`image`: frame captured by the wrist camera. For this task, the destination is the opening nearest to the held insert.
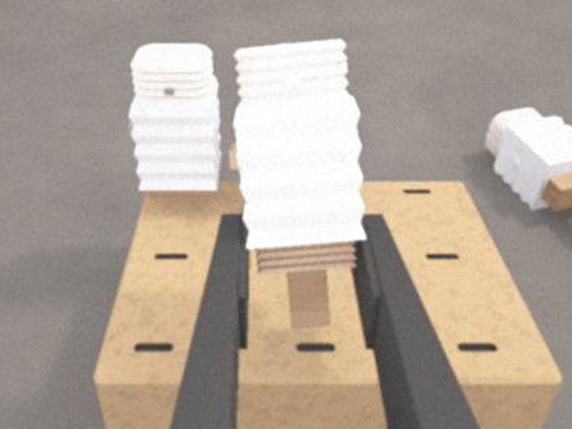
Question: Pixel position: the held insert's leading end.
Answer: (310, 325)

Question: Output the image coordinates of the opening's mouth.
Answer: (315, 347)

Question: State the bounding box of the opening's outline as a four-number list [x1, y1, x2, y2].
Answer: [295, 343, 335, 351]

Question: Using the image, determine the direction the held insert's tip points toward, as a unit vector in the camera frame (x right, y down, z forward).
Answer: [0.09, 0.97, 0.24]

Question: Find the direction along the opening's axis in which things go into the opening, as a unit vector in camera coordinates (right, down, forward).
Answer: [0.00, 0.82, 0.57]

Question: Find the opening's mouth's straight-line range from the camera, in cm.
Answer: 17.8 cm

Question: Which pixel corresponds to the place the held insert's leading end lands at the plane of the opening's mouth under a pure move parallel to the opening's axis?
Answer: (309, 351)

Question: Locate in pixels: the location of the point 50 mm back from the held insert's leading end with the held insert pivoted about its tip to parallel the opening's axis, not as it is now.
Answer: (321, 171)

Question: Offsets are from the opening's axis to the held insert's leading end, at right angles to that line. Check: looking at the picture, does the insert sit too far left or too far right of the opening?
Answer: Too far left

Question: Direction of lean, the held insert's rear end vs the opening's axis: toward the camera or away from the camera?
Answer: Away

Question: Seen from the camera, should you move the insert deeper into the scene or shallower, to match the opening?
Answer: Deeper

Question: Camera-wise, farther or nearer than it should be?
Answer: Nearer

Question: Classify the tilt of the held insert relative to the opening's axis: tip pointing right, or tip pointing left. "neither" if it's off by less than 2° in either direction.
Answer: Right

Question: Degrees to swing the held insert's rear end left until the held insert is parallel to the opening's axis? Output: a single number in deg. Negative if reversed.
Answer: -8

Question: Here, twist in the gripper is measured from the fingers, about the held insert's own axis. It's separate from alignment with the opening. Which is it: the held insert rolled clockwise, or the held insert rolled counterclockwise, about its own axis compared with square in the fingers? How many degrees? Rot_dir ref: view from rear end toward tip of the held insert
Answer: Clockwise, 1°

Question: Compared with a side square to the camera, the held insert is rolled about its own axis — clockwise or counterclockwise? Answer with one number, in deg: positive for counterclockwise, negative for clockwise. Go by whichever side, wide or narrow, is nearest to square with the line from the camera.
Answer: 2
